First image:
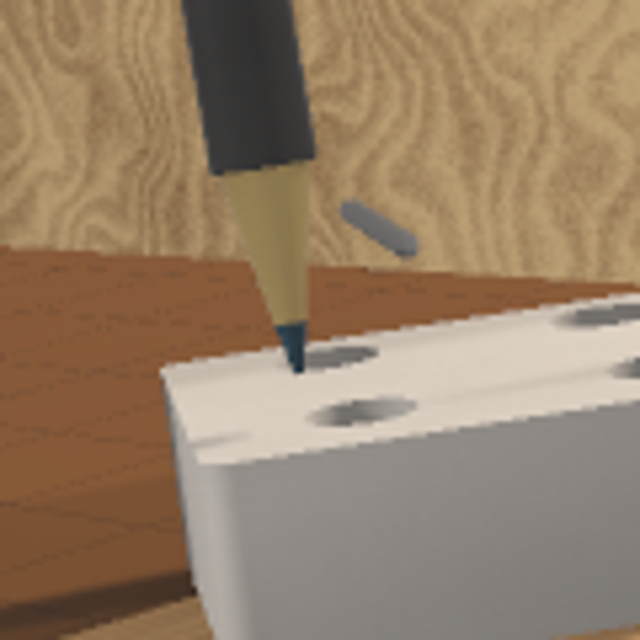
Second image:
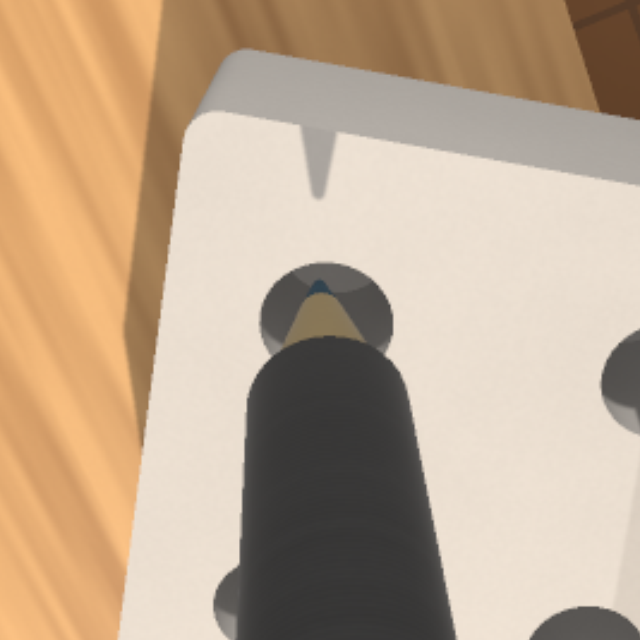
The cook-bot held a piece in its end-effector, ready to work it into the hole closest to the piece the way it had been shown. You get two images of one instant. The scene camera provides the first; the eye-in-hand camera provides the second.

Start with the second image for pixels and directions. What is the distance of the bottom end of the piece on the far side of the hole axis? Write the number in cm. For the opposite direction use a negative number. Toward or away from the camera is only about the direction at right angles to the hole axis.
-0.72
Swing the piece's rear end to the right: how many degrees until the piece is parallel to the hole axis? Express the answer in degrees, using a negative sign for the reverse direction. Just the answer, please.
-4.8
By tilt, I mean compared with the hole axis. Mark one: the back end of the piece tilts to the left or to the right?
right
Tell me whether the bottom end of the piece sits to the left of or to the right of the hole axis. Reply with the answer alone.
Left
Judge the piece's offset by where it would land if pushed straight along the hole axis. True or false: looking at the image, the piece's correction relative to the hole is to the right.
True
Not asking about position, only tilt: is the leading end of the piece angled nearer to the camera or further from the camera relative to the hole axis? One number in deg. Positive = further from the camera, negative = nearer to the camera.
+1.1
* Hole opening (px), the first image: (361, 412)
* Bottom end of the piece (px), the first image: (299, 373)
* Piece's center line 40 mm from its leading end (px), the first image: (244, 50)
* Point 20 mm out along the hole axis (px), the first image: (339, 252)
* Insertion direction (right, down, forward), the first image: [0.14, 0.98, 0.13]
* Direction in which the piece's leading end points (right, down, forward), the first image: [0.17, 0.98, 0.04]
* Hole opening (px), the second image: (326, 324)
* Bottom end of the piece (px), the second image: (319, 285)
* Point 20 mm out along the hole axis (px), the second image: (315, 416)
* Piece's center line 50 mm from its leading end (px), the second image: (341, 590)
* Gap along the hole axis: 0.63 cm
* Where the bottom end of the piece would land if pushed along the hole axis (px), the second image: (322, 261)
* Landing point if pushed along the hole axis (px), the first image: (305, 423)
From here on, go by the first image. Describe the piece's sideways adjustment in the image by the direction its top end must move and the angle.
Right, 1.7°
